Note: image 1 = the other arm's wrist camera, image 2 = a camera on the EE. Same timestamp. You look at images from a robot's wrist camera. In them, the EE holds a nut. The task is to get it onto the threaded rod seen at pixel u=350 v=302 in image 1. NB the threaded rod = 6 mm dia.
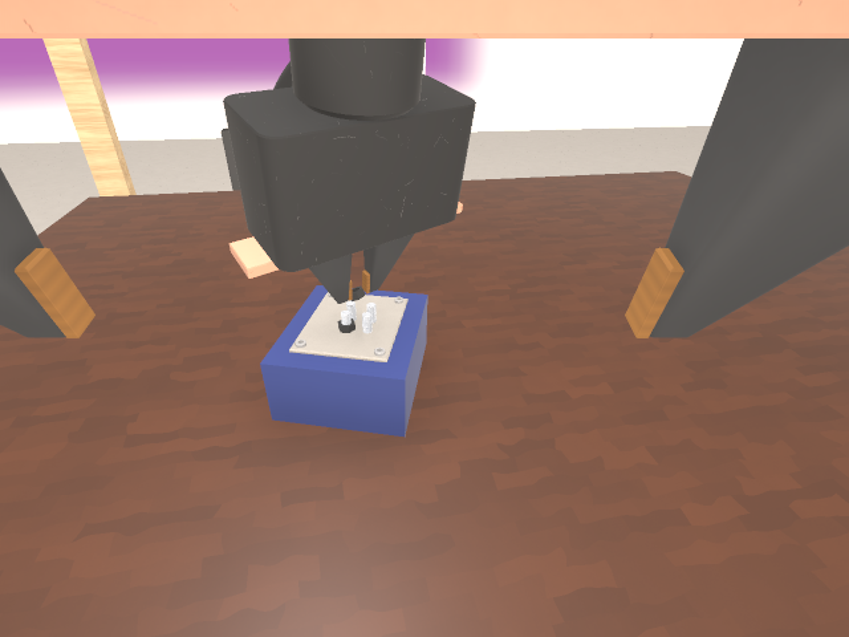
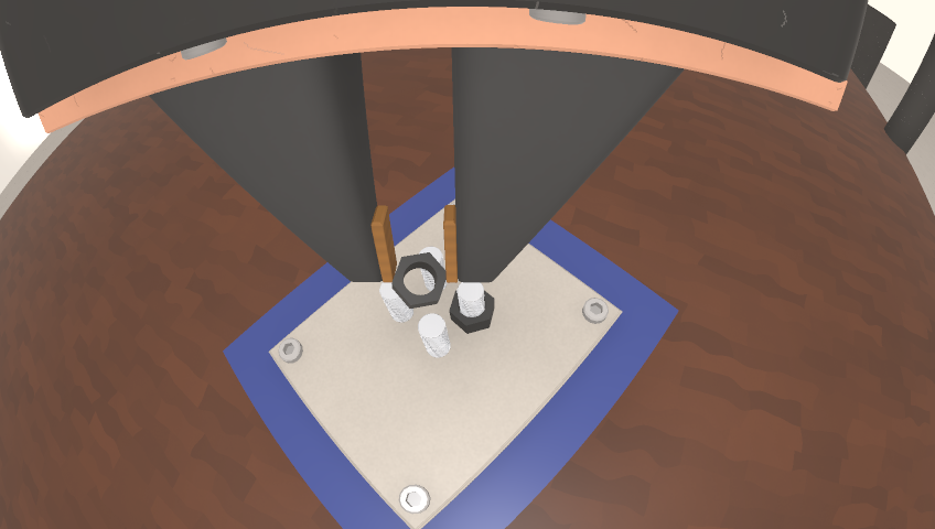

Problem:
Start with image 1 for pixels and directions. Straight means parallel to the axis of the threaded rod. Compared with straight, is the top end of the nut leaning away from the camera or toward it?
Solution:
Away
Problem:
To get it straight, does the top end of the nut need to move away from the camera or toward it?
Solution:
Toward
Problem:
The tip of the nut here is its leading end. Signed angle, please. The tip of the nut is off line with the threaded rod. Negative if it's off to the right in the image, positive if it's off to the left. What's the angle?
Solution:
-20°
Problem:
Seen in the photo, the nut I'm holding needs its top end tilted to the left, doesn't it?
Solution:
No
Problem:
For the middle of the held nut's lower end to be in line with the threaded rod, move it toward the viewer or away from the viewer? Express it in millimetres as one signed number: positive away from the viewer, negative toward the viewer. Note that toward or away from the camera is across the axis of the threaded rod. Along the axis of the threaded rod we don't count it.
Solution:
4.7
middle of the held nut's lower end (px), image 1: [358, 297]
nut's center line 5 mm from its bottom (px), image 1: [354, 290]
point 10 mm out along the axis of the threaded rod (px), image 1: [349, 289]
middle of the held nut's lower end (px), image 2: [418, 283]
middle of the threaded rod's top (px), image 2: [431, 325]
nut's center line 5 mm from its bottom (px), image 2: [420, 278]
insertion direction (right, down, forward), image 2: [0.06, 0.55, 0.83]
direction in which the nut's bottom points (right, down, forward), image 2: [-0.17, 0.26, 0.95]
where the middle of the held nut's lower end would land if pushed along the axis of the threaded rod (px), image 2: [423, 298]
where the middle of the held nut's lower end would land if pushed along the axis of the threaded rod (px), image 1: [358, 306]
